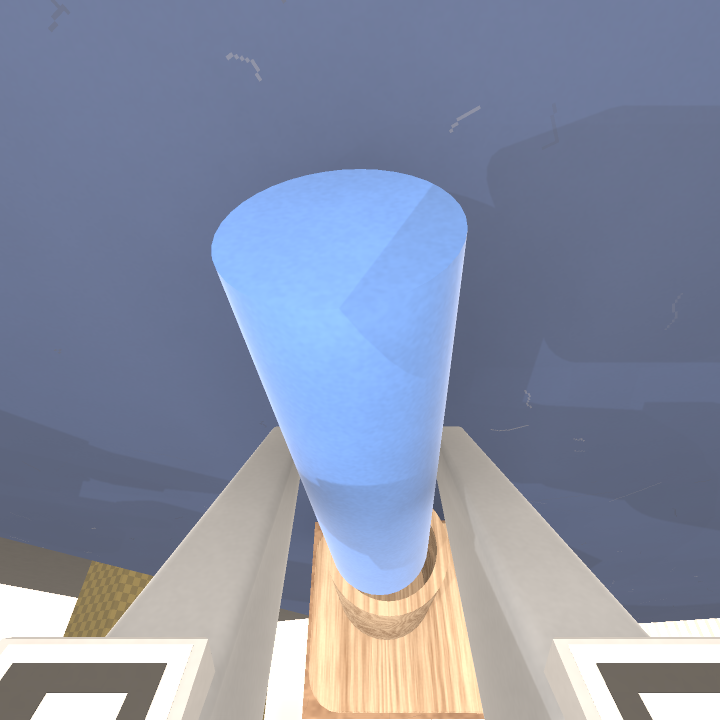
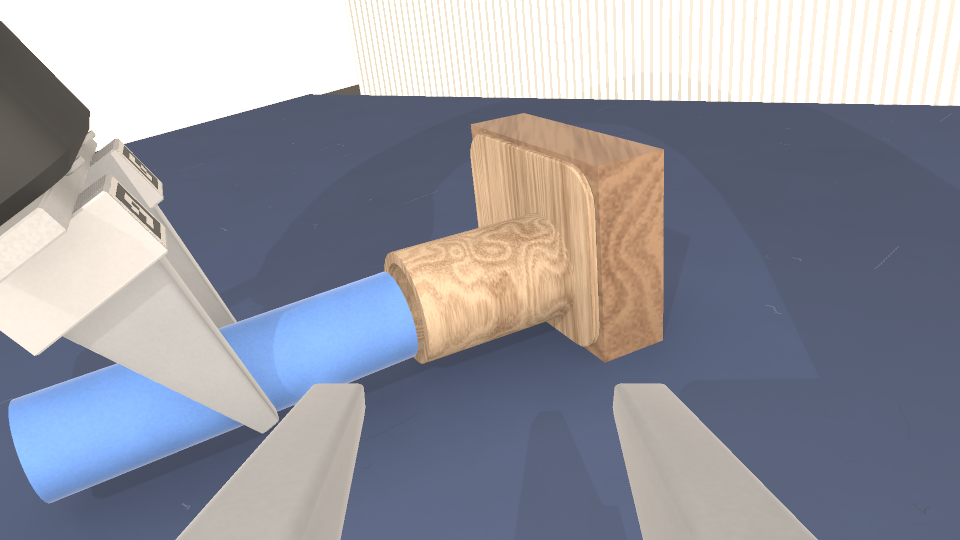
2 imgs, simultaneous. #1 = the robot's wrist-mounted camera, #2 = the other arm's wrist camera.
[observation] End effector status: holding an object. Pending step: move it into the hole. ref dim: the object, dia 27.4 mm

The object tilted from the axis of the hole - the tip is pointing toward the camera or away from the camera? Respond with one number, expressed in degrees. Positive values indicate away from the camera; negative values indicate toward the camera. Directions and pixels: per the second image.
1

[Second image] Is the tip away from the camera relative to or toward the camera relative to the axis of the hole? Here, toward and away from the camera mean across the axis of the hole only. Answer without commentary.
toward

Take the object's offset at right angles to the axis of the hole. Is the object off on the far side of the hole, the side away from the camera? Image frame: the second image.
No

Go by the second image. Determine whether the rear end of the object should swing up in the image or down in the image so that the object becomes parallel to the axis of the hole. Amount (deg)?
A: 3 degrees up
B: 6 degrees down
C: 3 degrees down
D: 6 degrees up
A
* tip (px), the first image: (379, 541)
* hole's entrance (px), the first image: (386, 544)
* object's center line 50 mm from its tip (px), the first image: (367, 453)
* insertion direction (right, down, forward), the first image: [0.03, 0.64, 0.77]
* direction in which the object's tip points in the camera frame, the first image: [0.08, 0.67, 0.74]
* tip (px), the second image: (397, 314)
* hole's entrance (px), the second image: (405, 308)
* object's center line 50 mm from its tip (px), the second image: (232, 376)
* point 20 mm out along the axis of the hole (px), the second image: (343, 327)
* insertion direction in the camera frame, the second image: [0.89, -0.27, 0.36]
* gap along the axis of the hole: 3.4 mm
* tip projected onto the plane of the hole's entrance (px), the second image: (408, 311)
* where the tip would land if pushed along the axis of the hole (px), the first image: (379, 544)
